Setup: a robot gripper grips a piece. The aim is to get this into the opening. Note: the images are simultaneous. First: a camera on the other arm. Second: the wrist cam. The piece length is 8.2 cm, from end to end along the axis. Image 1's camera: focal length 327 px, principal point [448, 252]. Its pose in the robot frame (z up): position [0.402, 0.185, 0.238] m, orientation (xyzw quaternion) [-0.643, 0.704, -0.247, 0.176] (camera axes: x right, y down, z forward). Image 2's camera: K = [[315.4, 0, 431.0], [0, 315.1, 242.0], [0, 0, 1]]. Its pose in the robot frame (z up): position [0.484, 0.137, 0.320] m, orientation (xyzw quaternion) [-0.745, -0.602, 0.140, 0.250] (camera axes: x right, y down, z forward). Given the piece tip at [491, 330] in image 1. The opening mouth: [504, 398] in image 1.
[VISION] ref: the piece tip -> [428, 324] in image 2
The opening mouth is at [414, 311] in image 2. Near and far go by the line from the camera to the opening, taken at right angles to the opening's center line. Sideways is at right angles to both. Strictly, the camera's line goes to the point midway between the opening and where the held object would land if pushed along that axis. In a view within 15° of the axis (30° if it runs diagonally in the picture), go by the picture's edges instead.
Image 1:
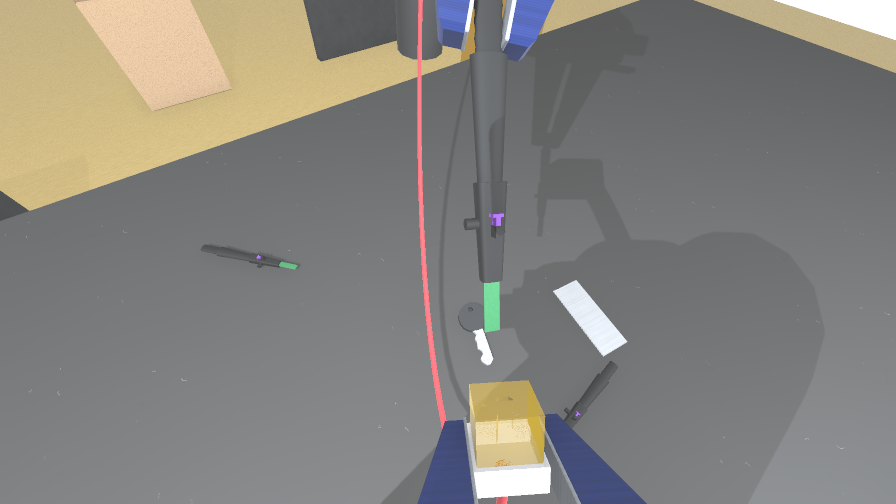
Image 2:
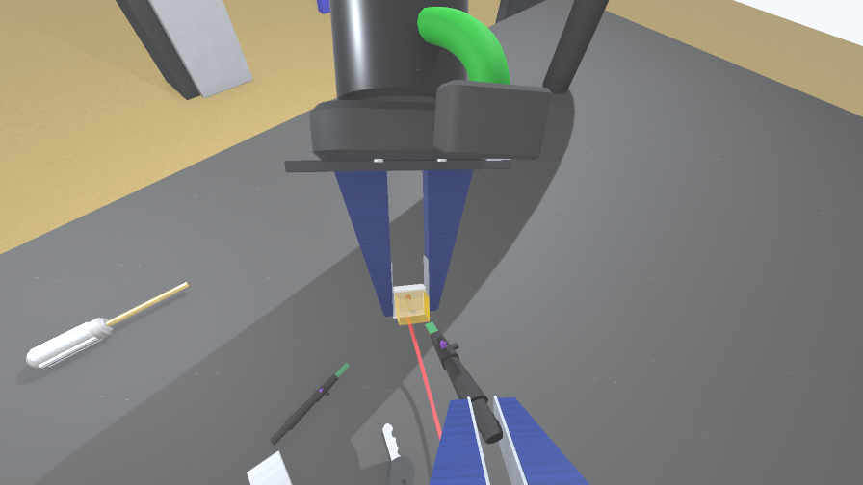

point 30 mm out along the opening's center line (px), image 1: [504, 300]
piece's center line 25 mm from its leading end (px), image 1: [490, 239]
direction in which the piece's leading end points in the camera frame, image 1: [0.04, 0.97, 0.23]
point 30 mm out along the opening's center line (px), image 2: [425, 332]
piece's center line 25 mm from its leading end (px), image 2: [441, 345]
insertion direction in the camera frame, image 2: [-0.24, -0.15, 0.96]
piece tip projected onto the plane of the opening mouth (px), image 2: [420, 309]
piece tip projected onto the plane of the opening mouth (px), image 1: [491, 400]
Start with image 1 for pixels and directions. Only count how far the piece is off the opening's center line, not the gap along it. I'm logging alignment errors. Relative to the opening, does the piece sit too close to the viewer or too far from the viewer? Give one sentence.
It sits too close to the viewer.
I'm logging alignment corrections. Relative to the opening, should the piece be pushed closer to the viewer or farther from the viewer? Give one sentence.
It should be pushed farther from the viewer.
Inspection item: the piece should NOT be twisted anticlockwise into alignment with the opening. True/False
True
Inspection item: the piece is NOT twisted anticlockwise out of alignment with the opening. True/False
False
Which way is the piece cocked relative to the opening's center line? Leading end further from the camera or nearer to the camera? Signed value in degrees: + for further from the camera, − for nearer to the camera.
0
